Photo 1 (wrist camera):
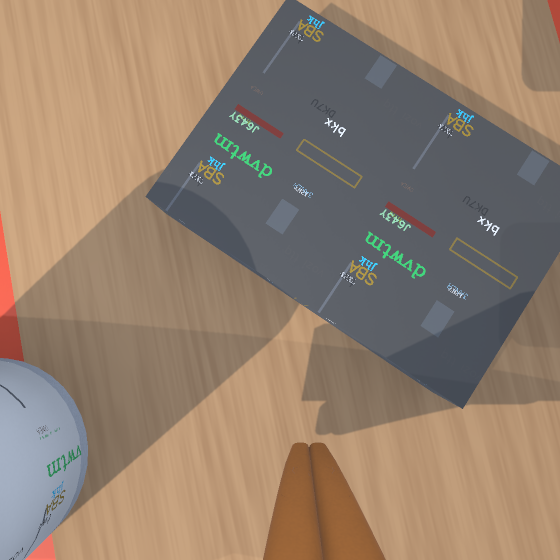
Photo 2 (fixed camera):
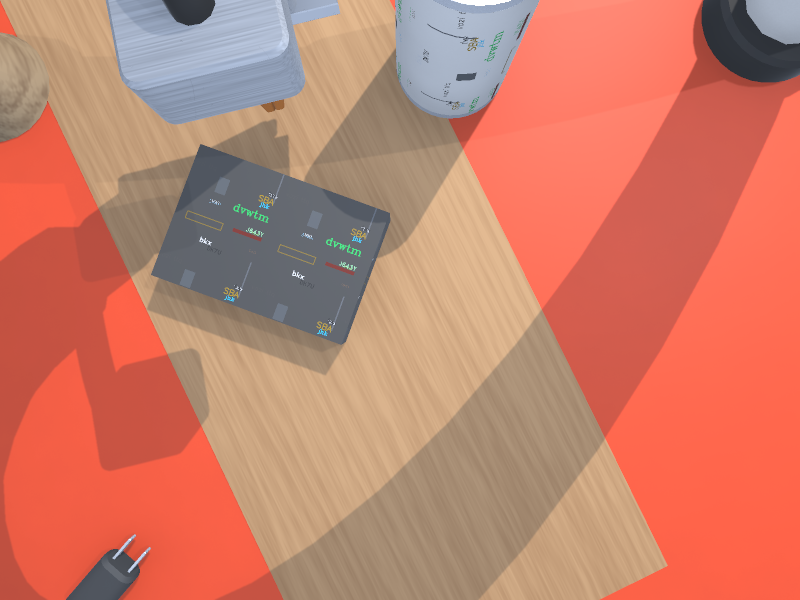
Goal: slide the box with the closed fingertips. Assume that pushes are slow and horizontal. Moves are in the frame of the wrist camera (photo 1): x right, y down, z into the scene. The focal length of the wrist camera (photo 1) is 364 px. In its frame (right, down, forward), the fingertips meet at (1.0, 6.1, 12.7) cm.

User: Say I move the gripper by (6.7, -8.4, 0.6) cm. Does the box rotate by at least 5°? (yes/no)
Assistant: yes

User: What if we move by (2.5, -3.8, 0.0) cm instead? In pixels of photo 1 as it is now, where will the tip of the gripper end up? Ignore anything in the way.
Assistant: (381, 345)

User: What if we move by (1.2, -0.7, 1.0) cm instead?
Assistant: (339, 422)
